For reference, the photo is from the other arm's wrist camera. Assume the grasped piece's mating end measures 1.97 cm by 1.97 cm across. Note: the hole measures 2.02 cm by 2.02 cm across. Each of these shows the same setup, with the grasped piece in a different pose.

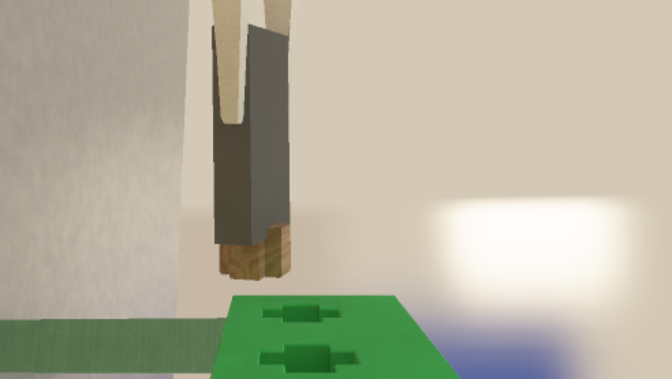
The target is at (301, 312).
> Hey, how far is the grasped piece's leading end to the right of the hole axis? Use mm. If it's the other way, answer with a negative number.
-13
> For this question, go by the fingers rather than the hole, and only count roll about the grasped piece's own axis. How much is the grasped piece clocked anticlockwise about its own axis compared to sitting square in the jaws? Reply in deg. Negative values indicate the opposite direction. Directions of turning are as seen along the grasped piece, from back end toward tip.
0
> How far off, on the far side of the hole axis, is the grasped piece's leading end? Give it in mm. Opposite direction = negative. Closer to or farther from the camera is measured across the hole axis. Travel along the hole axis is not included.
31
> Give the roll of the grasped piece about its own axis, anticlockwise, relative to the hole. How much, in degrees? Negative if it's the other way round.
-18
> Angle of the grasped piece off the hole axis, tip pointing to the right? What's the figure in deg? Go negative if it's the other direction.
1
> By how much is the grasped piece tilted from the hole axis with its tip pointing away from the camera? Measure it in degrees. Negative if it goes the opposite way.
3
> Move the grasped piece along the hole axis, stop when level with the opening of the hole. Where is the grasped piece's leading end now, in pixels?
(255, 289)

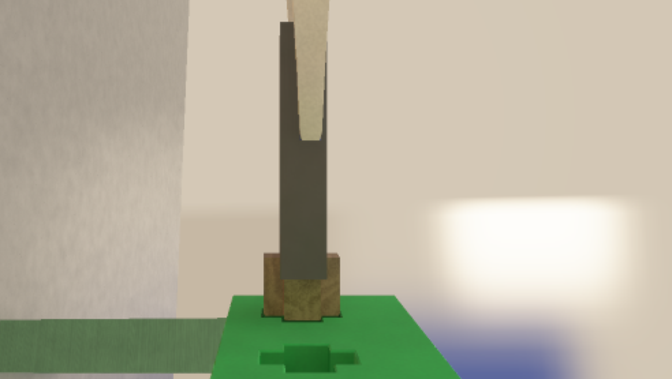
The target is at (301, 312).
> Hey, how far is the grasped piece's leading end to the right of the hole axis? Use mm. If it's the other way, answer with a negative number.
0
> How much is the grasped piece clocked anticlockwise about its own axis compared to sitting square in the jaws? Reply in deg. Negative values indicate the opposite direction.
0
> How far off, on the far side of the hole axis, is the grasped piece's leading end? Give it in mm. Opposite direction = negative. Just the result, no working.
0
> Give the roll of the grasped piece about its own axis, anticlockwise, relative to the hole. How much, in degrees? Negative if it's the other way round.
0
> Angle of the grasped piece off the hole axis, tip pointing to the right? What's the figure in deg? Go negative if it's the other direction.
0
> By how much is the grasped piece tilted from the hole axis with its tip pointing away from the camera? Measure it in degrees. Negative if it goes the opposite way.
0
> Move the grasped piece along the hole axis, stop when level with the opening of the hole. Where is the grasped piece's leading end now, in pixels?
(301, 312)

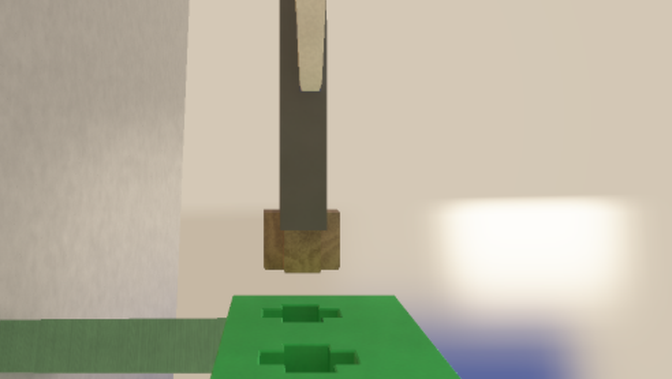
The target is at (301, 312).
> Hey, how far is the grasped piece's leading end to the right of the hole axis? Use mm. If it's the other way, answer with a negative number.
0
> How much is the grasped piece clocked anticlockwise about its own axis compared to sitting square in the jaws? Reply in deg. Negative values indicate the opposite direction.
0
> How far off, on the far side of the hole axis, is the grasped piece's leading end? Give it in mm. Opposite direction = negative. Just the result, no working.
0
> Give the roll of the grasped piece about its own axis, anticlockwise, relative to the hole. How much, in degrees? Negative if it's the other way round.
0
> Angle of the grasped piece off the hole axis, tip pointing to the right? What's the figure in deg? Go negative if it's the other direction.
0
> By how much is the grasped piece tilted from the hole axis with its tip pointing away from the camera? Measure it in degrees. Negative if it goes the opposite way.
0
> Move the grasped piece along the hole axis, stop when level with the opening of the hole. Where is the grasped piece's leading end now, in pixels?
(301, 312)

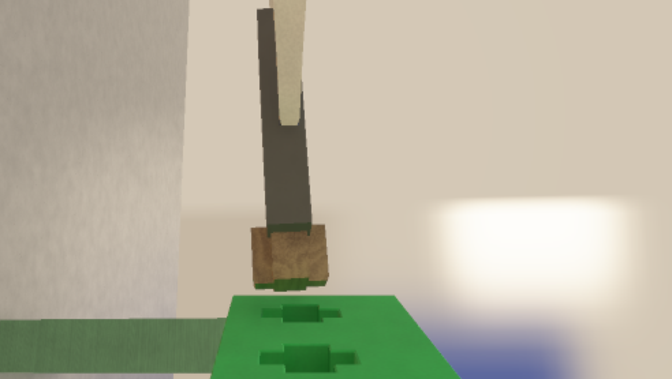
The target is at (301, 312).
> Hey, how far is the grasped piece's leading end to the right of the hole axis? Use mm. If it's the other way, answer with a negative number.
-3
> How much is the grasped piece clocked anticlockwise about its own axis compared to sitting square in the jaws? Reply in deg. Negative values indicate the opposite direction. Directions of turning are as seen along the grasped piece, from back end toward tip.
1
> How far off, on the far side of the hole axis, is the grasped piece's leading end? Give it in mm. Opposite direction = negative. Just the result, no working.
1
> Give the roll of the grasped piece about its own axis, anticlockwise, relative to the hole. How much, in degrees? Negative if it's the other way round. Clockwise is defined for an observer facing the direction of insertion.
1
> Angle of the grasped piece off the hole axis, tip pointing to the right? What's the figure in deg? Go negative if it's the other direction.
3
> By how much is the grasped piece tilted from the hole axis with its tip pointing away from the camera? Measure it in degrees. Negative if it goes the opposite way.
-21
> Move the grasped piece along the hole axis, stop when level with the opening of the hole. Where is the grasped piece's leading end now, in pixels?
(290, 312)

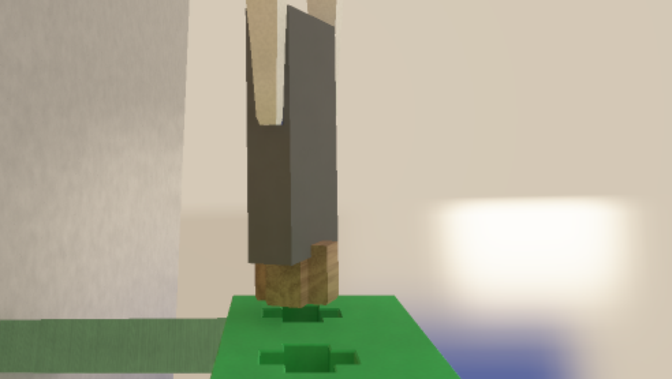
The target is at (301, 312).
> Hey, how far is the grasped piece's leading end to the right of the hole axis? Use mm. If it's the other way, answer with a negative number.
-1
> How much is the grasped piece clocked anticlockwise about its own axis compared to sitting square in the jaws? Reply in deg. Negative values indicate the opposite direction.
0
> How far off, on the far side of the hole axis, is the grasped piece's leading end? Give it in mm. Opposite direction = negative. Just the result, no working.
-2
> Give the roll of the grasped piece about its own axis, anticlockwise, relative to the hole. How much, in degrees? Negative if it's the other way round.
-22
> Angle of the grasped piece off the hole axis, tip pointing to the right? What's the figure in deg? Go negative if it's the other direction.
1
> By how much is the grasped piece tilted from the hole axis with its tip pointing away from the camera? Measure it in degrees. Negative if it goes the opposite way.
0
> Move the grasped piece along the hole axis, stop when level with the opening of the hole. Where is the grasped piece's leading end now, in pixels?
(297, 314)

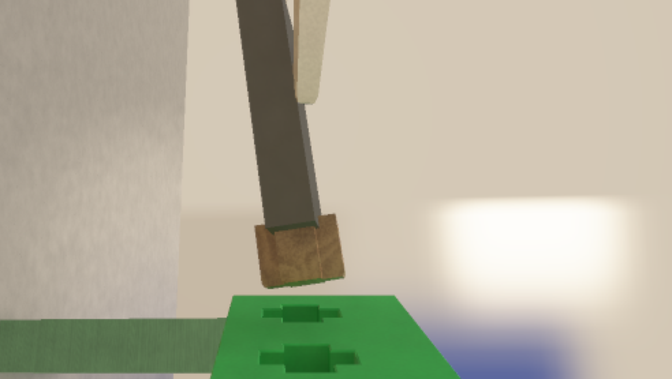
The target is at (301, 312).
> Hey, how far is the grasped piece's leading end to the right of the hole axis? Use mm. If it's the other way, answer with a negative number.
1
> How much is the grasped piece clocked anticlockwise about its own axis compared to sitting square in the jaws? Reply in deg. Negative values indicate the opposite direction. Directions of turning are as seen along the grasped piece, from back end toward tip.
-18
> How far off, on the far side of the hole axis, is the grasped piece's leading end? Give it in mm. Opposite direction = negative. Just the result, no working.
-16
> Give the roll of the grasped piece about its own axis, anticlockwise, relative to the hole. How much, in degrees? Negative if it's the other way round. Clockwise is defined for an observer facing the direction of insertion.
-6
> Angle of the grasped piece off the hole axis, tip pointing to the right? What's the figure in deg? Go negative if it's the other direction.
8
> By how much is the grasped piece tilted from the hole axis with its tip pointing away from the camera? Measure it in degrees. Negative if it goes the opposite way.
-14
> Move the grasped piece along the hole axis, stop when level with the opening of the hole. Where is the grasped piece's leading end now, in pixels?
(305, 328)

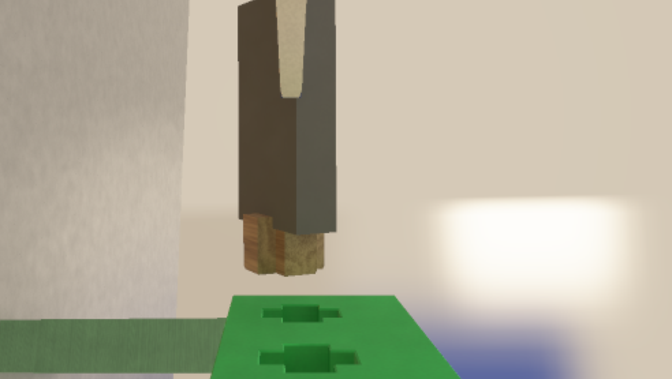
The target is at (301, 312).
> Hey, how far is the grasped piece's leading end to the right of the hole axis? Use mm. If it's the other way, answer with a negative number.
-5
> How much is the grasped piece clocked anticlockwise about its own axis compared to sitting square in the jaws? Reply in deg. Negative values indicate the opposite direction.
25
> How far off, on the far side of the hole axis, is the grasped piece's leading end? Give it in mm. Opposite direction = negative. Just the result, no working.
4
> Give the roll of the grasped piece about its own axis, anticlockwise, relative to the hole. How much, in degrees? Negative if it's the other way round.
25
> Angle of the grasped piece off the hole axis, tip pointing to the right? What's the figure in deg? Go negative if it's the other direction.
0
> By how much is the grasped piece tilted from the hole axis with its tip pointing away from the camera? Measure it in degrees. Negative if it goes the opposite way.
1
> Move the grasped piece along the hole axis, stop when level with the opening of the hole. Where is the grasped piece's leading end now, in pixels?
(284, 308)

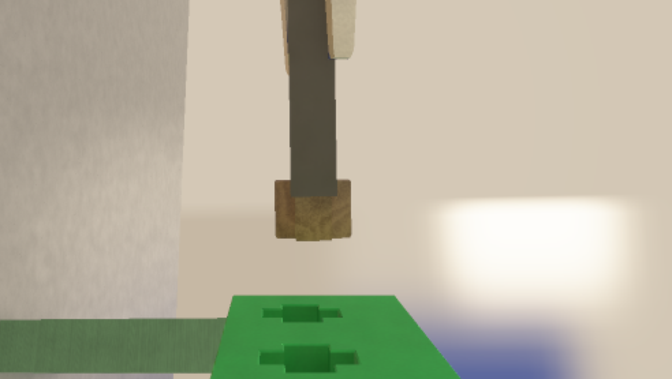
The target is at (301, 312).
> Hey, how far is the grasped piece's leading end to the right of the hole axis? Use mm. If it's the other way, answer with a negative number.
3
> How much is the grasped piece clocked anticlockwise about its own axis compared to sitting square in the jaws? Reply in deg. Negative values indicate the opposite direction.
-15
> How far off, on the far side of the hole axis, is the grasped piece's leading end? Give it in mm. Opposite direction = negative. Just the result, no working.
1
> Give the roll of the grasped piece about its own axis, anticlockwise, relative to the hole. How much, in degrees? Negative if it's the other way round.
-2
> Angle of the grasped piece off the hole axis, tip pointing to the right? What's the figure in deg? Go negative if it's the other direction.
1
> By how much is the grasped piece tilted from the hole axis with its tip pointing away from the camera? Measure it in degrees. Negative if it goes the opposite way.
0
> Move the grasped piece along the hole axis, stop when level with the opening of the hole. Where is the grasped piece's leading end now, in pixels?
(313, 311)
